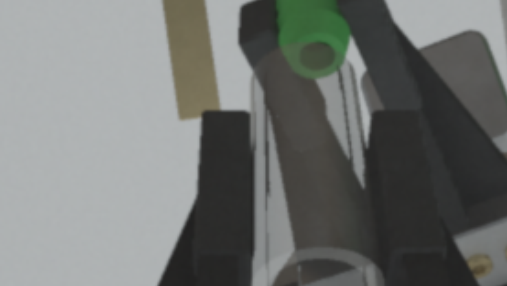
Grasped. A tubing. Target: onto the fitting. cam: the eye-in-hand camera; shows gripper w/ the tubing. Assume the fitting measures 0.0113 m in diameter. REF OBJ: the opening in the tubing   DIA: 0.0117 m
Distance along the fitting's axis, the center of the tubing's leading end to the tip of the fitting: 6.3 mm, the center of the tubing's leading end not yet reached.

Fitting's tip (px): (317, 56)
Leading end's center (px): (303, 83)
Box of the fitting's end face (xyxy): [288, 33, 345, 78]
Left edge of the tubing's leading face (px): (250, 88)
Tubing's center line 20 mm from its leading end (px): (310, 182)
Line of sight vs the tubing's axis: 40 deg
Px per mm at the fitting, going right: 6.6
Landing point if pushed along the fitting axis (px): (300, 56)
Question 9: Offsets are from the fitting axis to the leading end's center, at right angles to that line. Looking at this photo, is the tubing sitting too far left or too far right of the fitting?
It's sitting too far left.
